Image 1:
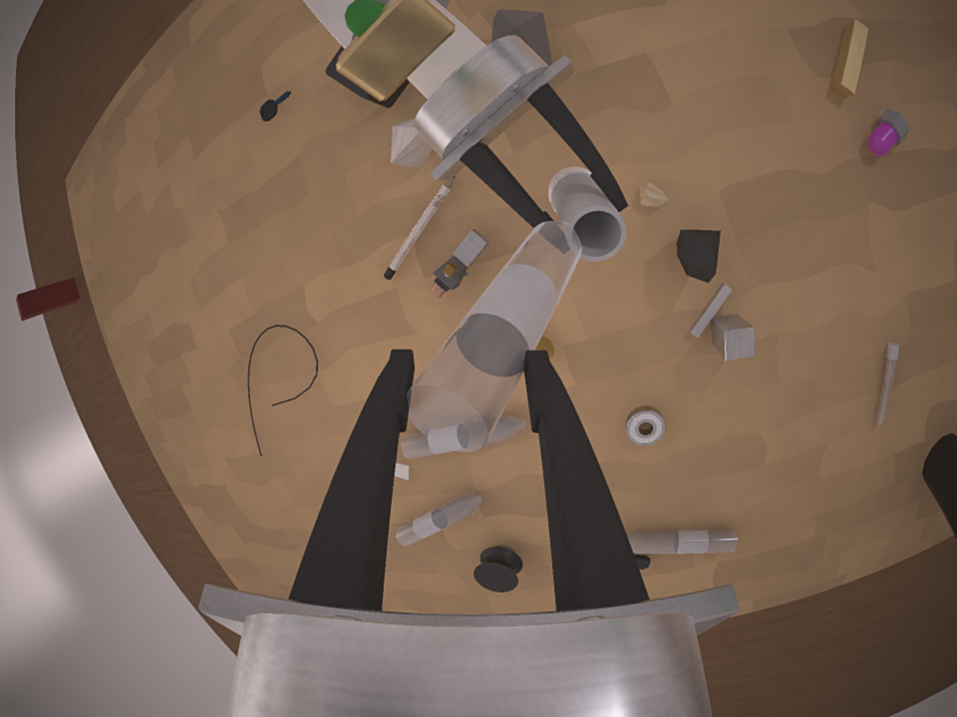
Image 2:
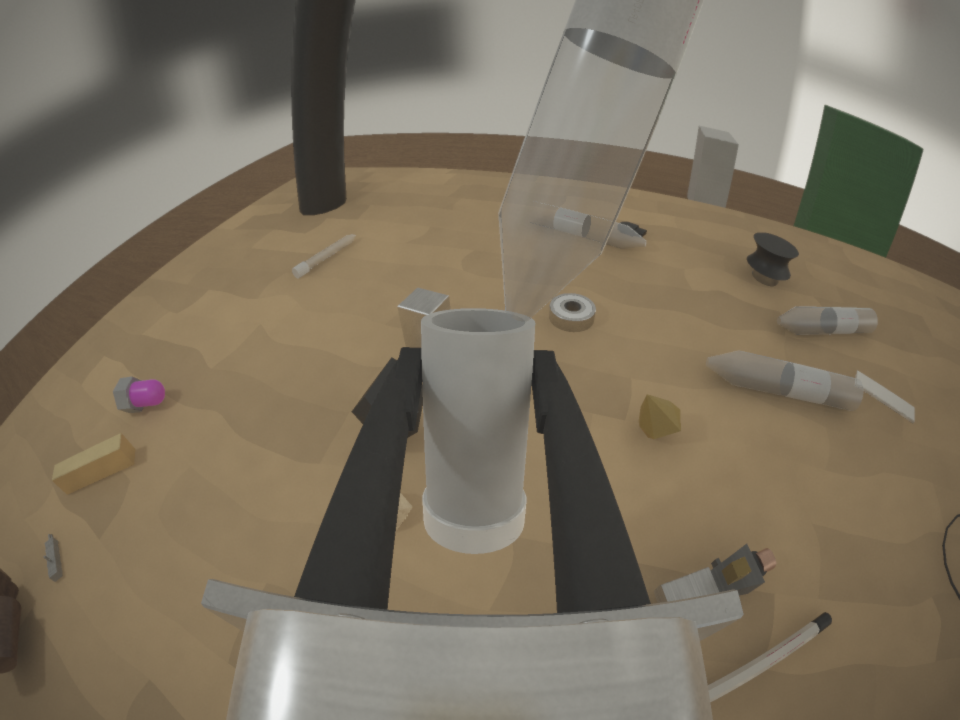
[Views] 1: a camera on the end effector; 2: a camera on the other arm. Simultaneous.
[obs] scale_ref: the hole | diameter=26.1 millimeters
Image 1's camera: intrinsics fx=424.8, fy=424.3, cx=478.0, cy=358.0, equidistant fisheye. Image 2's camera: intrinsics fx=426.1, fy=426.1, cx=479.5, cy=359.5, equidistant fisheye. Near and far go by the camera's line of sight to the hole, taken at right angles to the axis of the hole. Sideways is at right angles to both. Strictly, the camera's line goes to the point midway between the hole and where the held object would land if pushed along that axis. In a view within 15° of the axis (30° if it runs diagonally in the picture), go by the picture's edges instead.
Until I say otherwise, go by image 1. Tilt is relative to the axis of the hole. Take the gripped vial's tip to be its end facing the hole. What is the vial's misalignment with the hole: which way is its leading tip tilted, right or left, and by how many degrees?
Right, 20 degrees
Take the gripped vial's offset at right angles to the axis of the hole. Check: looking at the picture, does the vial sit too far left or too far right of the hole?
Too far left
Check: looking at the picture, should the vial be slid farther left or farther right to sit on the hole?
Farther right
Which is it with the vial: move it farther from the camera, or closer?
Move it farther from the camera, 12 mm.
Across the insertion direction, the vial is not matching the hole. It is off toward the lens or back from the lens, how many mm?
Toward the lens, 12 mm.
